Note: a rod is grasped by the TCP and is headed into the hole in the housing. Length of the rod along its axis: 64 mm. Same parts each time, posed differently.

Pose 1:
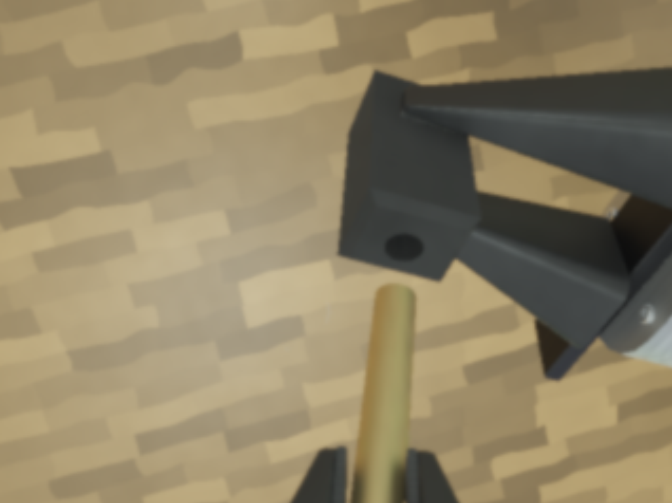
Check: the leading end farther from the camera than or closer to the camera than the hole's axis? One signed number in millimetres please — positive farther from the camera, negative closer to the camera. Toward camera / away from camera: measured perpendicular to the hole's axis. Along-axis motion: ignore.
-2
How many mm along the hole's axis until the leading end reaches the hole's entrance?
15 mm

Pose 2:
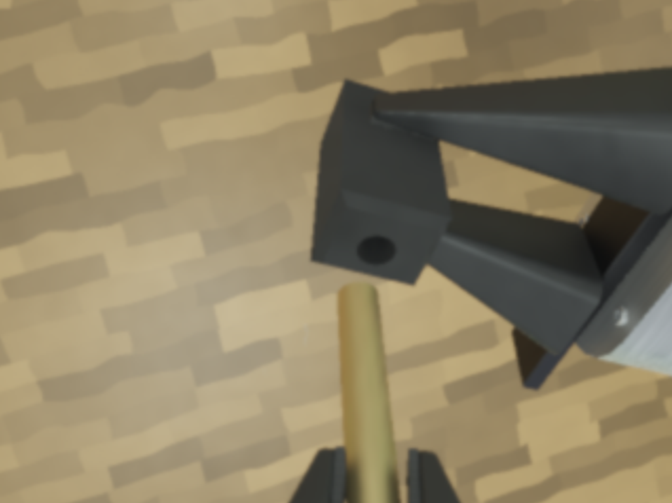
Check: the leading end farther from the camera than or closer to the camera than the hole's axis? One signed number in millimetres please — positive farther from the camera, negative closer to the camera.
-2
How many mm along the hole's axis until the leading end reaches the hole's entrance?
15 mm

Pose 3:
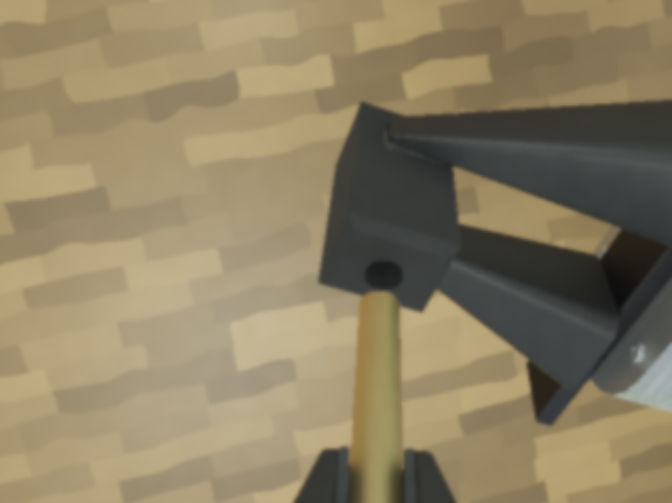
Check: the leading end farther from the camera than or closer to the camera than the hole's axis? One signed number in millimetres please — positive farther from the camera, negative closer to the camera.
-2
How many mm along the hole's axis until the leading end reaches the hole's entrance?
11 mm

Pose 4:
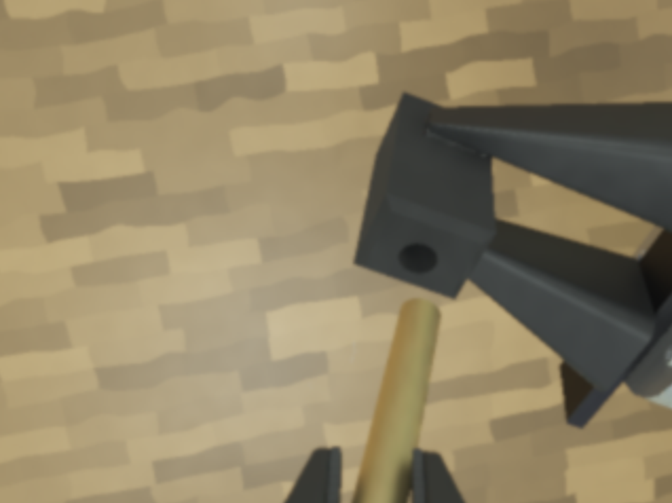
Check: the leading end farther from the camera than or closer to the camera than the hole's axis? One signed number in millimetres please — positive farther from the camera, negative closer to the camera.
0
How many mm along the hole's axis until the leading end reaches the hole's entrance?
16 mm

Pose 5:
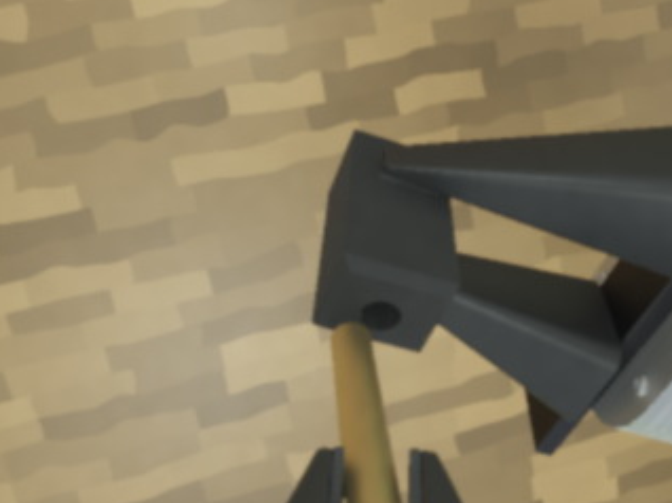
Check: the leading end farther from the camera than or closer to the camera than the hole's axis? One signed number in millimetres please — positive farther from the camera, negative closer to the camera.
3
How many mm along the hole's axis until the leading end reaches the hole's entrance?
4 mm

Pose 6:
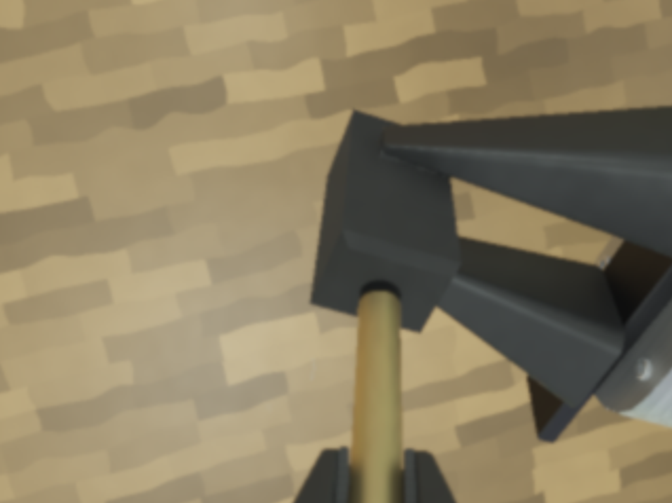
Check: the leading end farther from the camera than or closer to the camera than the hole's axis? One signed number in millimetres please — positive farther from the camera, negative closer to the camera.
0
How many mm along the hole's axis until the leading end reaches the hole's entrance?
3 mm

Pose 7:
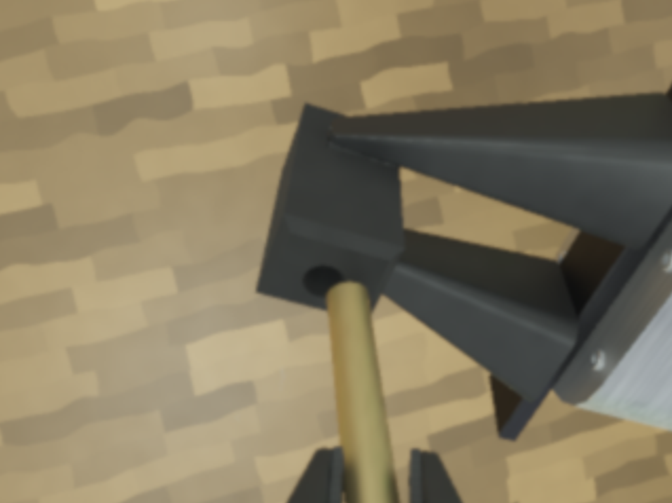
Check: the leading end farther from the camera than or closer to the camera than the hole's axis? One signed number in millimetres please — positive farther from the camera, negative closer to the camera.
0
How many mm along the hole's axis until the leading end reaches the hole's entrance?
4 mm

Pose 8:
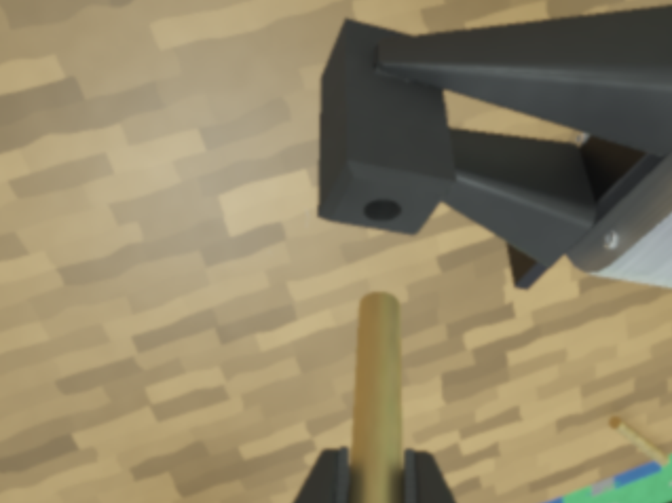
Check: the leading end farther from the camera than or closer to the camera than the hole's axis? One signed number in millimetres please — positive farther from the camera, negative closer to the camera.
-1
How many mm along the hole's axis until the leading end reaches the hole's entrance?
24 mm
